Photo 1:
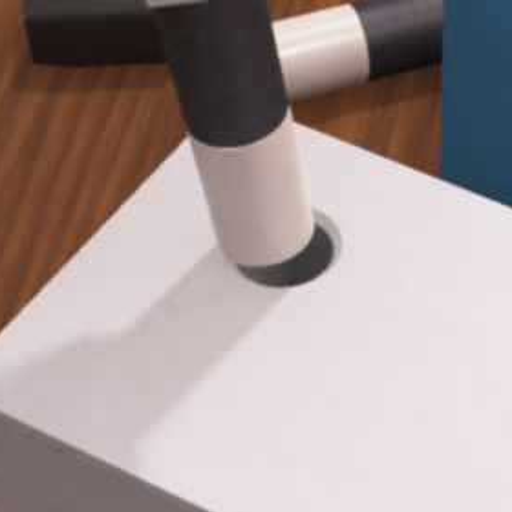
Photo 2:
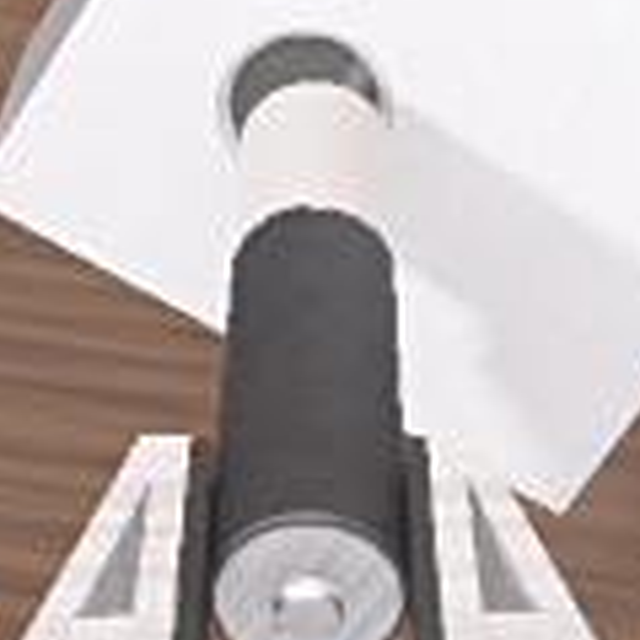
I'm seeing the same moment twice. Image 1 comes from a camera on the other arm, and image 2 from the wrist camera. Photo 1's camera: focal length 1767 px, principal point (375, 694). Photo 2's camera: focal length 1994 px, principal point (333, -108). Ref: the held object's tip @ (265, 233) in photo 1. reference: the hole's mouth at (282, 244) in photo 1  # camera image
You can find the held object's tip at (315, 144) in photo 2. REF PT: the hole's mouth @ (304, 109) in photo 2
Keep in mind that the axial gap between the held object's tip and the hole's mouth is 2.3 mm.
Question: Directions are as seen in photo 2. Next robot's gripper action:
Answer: Tilt the held object's rear end 7° toward the camera, pivoting on its tip. Move the held object 1 mm left and 2 mm toward the camera. Then guide it straight in.
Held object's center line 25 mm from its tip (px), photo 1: (217, 34)
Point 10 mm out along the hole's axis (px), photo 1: (277, 171)
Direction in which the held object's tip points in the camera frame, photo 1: [0.13, 0.54, 0.83]
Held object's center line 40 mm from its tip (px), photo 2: (309, 543)
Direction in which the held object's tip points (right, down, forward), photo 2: [0.00, -0.41, 0.91]
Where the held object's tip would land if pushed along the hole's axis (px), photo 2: (315, 131)
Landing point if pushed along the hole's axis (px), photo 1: (267, 249)

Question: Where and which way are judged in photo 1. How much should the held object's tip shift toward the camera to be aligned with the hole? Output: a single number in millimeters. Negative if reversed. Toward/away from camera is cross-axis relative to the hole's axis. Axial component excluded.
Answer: -1

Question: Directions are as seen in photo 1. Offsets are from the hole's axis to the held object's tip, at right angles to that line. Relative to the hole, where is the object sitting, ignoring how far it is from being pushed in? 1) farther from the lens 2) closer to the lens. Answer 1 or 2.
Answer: 2

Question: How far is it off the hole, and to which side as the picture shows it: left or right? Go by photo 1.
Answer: 2 mm to the left

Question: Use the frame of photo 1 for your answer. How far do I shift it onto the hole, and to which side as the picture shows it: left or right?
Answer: 2 mm to the right
